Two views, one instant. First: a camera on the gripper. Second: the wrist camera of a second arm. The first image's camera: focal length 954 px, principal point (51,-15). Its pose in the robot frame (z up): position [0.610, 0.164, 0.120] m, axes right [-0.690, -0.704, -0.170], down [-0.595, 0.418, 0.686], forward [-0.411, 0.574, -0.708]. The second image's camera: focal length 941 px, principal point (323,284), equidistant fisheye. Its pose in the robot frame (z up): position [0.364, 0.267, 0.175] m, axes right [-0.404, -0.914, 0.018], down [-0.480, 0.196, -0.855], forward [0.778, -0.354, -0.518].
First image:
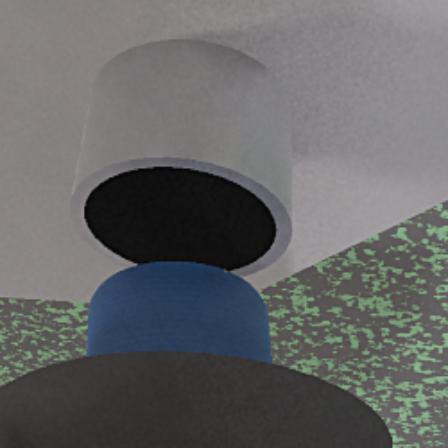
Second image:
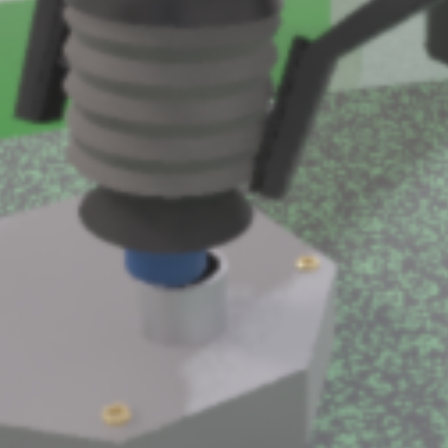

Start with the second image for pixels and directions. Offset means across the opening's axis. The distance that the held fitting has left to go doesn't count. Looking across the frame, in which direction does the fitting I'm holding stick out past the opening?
To the left.

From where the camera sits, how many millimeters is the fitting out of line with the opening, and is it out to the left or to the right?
3.2 mm, to the left

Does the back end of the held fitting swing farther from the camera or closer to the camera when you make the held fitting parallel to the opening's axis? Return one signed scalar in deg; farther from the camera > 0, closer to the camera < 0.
2

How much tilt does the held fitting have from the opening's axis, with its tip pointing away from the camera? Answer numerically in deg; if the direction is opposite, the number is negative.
2

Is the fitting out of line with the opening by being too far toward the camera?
Yes

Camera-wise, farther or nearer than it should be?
Nearer

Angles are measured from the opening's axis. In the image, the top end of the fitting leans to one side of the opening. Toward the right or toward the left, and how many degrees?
Toward the right, 5°

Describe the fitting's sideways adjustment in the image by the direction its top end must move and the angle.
Left, 5°
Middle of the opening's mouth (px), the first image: (178,224)
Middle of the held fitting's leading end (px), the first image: (177,306)
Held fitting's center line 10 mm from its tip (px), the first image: (178,402)
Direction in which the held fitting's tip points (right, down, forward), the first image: [0.08, -0.68, 0.73]
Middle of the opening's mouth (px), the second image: (179,265)
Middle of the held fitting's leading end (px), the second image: (164,265)
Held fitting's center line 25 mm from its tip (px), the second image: (167,163)
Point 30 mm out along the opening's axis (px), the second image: (171,145)
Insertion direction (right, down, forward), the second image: [-0.02, 0.86, 0.52]
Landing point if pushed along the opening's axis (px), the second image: (166,283)
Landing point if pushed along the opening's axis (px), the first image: (180,266)
